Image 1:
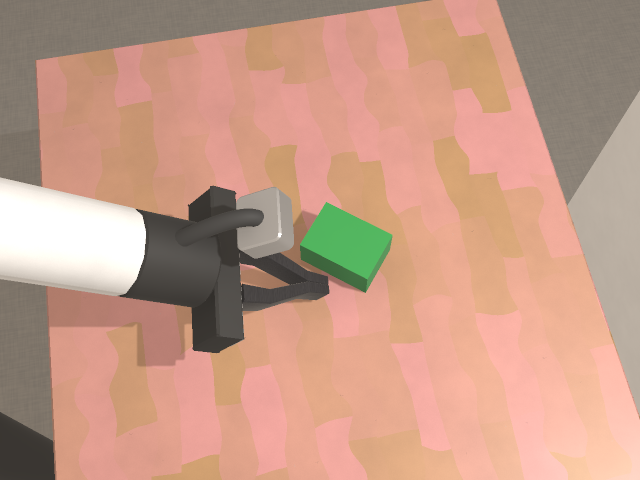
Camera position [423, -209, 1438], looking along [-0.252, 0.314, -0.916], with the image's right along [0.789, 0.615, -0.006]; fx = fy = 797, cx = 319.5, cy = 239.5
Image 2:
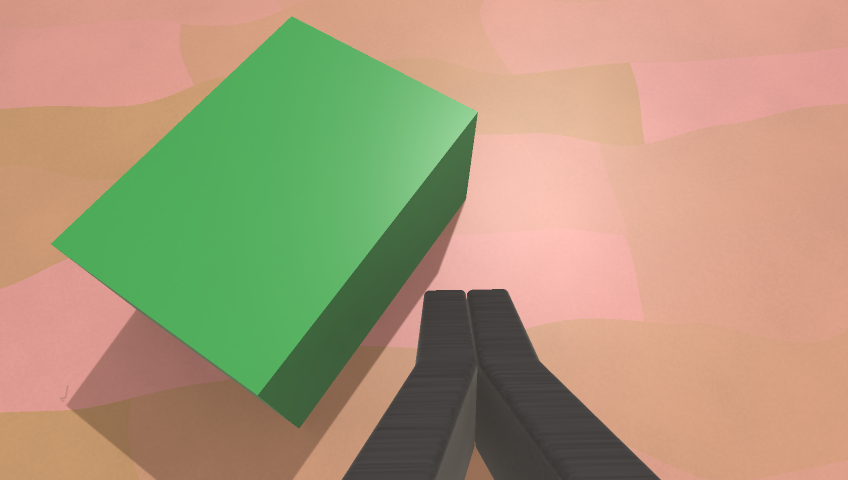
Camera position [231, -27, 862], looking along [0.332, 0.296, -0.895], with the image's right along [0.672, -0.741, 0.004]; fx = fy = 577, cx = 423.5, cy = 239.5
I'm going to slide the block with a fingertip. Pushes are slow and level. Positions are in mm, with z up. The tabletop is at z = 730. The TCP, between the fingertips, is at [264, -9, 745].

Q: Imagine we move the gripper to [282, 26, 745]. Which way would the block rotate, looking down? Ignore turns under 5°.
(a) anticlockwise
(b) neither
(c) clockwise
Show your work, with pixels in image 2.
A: The push goes from [465, 332] to [402, 184].
In image 2, it goes mostly up.
The center of mass is at [295, 217]. Projected to the push's height, it's at [298, 224].
The push's line passes right of the center of mass.
Pushing up, right of the center of mass, turns it counterclockwise.
Answer: a

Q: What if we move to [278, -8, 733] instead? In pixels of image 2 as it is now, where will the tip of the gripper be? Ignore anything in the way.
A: [496, 302]

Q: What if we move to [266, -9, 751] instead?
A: [473, 316]

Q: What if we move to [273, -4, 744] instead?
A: [474, 293]
